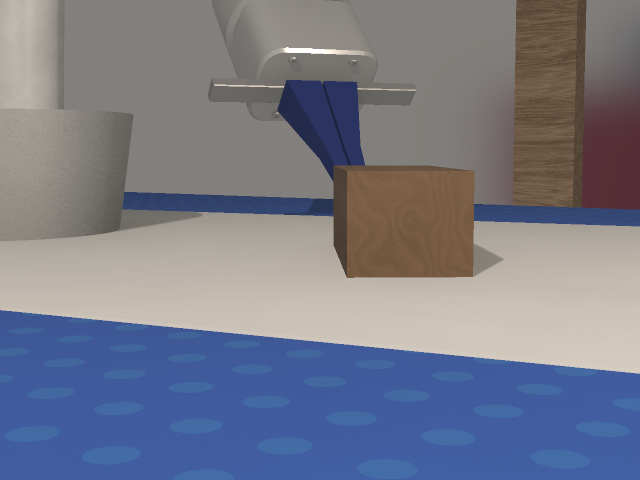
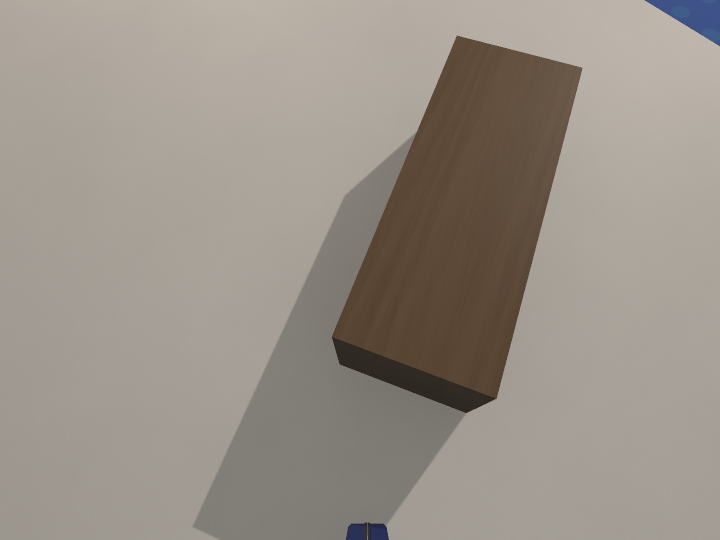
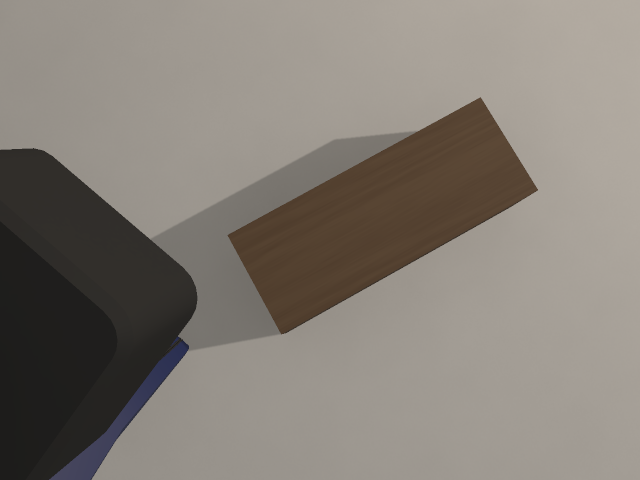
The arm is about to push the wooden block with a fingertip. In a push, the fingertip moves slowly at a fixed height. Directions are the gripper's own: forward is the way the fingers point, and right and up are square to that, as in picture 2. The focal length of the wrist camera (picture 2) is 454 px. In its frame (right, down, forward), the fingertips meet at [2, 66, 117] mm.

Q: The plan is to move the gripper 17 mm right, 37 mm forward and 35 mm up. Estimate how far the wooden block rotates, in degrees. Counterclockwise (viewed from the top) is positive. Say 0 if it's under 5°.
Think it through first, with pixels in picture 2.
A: The push goes from [367, 528] to [423, 334].
In picture 2, it goes mostly up.
The center of mass is at [461, 215]. Projected to the push's height, it's at [456, 227].
The push's line passes through the center of mass.
Pushing up, through the center of mass, slides it with almost no turn.
Answer: 0
